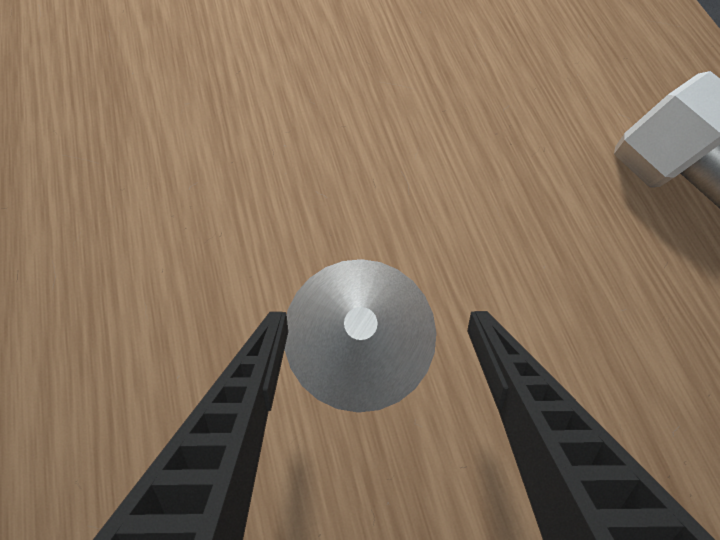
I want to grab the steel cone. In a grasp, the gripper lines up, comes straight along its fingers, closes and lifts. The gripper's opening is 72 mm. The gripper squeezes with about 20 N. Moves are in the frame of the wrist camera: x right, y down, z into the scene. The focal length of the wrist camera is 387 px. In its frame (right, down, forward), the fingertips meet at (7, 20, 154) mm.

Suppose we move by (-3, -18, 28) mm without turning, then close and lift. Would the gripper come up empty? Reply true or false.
true

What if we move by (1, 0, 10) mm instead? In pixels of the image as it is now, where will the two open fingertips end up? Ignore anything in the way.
(295, 318) and (465, 317)
